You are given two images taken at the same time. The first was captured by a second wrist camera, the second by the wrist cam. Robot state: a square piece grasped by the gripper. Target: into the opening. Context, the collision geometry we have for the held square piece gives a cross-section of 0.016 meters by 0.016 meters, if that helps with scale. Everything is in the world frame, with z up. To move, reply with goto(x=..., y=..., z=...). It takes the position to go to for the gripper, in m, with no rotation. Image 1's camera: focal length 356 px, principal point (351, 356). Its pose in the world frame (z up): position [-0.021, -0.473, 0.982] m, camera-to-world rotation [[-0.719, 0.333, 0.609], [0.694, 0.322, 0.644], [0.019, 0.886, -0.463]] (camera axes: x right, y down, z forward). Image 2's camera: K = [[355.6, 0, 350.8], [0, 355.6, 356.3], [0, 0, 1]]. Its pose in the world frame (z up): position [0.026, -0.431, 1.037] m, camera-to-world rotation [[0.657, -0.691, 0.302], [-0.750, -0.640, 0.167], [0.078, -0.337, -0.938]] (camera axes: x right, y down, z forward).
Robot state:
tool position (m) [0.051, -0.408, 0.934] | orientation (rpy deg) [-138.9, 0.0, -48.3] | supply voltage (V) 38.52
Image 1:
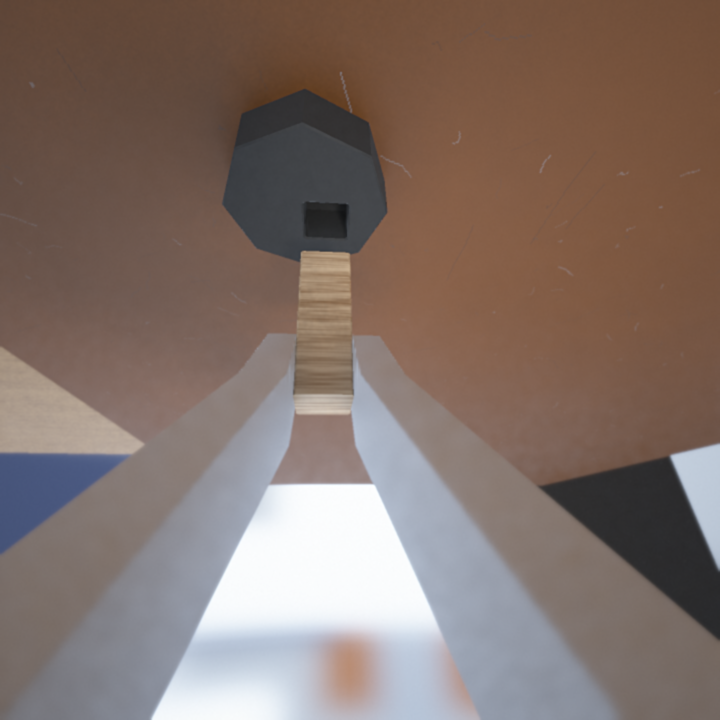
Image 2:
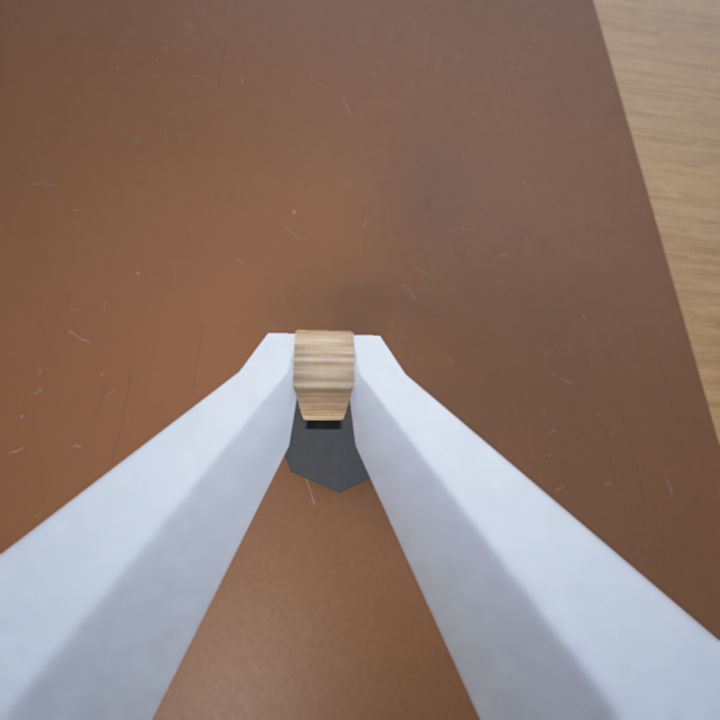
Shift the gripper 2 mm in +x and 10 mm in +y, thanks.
goto(x=0.053, y=-0.398, z=0.934)
